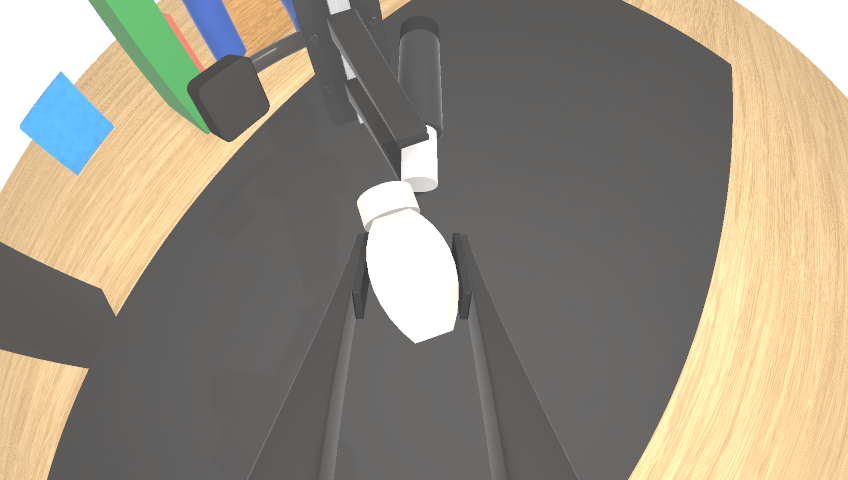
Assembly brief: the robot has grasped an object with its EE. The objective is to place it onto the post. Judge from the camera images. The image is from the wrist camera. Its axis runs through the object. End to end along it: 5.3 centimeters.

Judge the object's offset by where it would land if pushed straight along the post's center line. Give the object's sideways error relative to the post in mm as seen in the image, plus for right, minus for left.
-13 mm

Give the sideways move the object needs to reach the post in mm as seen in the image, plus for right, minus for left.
+13 mm

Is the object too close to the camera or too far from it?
Too far

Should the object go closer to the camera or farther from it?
Closer

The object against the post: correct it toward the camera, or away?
toward the camera

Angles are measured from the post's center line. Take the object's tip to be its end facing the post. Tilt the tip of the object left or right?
Right

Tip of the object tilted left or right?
Left

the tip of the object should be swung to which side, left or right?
right
